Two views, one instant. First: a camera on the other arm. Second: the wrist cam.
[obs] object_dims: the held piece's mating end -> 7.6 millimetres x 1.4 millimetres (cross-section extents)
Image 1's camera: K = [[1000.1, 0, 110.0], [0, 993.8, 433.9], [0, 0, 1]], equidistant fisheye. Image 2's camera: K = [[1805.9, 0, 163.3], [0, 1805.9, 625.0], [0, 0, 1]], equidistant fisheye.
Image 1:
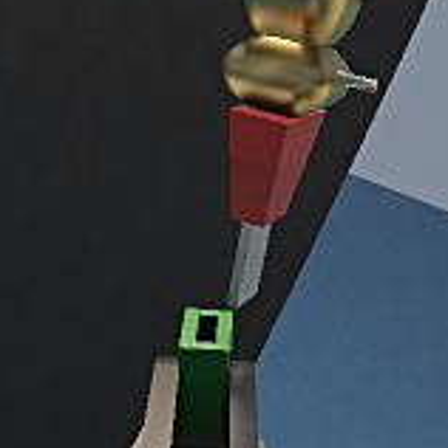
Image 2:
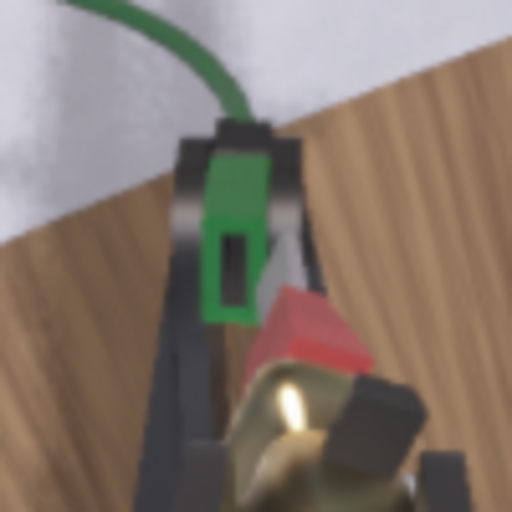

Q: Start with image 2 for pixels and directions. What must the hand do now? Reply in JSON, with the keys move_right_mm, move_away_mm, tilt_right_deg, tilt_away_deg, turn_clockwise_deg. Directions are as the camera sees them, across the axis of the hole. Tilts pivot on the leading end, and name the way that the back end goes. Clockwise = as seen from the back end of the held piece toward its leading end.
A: {"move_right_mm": -4.1, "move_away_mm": 3.5, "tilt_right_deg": -7, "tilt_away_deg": 1, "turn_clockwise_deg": -21}
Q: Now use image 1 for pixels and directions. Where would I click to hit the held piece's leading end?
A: (241, 299)
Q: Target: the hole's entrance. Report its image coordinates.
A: (207, 328)
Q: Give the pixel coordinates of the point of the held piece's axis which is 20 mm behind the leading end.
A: (270, 159)
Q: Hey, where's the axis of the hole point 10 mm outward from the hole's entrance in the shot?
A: (210, 258)
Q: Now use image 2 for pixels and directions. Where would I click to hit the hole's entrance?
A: (233, 270)
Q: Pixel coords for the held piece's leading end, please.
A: (275, 261)
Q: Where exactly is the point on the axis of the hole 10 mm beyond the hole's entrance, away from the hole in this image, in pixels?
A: (227, 323)
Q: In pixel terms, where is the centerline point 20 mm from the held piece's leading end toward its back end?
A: (294, 373)
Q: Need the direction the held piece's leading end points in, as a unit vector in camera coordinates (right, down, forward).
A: [-0.04, -0.67, 0.74]
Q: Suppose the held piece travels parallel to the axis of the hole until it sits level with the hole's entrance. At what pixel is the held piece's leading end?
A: (276, 245)
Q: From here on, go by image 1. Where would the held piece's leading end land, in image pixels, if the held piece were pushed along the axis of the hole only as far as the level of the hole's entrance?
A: (240, 321)
